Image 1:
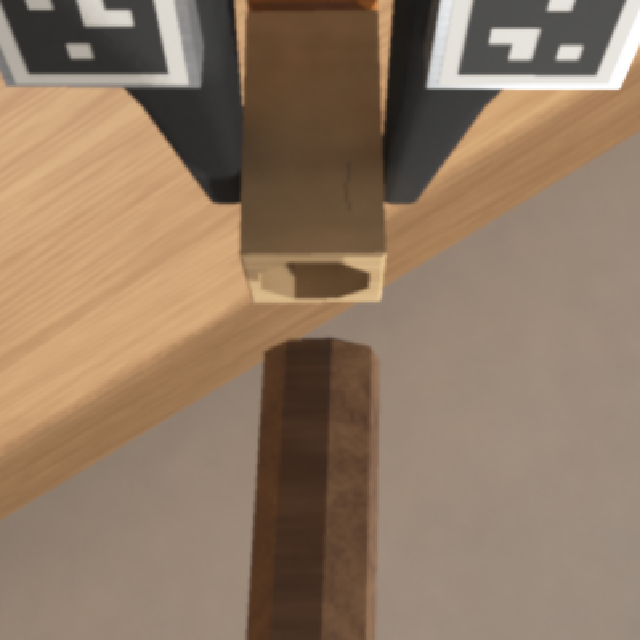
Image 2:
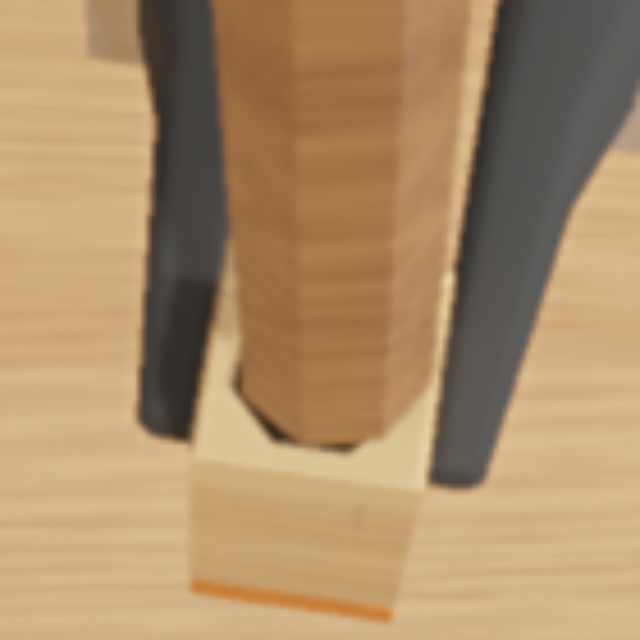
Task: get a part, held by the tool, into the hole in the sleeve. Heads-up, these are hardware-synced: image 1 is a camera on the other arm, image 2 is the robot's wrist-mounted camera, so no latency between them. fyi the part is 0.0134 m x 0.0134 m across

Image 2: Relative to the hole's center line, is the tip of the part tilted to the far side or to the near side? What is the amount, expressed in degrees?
Near side, 1°

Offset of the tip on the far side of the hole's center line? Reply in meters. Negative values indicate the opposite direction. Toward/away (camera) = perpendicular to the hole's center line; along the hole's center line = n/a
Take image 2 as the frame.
-0.0024

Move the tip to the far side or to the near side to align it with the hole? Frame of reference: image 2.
Far side

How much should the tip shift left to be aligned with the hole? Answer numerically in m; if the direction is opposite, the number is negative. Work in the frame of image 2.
0.0008

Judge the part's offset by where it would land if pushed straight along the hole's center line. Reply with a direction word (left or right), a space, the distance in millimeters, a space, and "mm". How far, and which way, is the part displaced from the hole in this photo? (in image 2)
right 0.8 mm

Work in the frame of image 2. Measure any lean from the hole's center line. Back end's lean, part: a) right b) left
b

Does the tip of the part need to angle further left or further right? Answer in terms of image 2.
Further left
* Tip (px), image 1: [322, 353]
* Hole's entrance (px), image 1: [314, 281]
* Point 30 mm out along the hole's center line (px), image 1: [315, 531]
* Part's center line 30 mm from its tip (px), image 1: [312, 613]
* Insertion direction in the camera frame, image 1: [-0.01, -0.93, 0.38]
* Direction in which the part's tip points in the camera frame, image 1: [0.04, -0.92, 0.39]
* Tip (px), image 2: [336, 354]
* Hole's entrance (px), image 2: [324, 360]
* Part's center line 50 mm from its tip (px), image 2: [339, 33]
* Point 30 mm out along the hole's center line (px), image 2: [342, 207]
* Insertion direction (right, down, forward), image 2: [-0.08, 0.46, 0.88]
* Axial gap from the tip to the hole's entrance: 0.0086 m
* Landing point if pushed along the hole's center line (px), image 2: [331, 393]
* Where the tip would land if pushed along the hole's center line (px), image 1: [322, 287]

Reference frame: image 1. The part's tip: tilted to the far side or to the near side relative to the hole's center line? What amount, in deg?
Far side, 1°
